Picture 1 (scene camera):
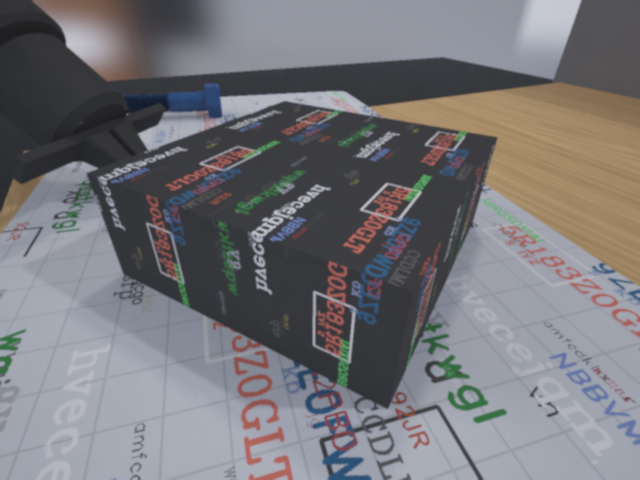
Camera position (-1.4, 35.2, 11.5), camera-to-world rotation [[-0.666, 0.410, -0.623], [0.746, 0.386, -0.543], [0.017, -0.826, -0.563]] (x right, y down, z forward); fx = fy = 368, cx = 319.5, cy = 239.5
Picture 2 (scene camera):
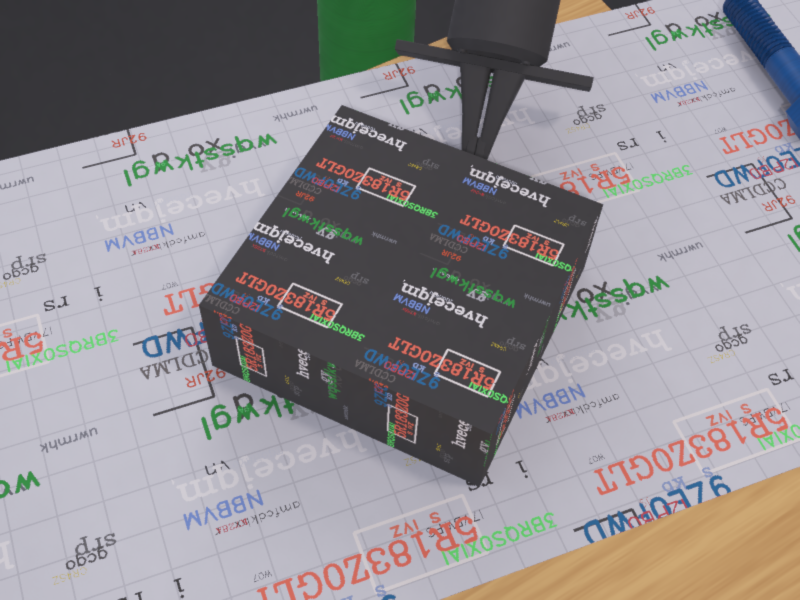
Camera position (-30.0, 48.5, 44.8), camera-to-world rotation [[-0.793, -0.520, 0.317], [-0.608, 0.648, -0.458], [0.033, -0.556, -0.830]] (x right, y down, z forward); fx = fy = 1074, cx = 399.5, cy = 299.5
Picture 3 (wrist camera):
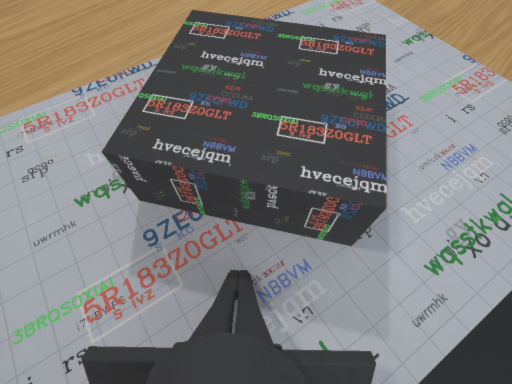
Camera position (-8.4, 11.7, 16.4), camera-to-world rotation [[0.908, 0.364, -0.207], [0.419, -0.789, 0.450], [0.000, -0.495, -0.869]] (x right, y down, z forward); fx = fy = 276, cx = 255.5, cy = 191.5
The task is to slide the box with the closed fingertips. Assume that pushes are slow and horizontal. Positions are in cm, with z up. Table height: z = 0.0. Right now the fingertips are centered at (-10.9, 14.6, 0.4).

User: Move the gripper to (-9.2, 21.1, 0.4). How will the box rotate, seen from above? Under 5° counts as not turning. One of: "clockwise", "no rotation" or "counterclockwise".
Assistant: counterclockwise

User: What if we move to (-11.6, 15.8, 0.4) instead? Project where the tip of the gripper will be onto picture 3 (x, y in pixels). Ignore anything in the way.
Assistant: (236, 251)

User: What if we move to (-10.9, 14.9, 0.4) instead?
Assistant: (241, 270)
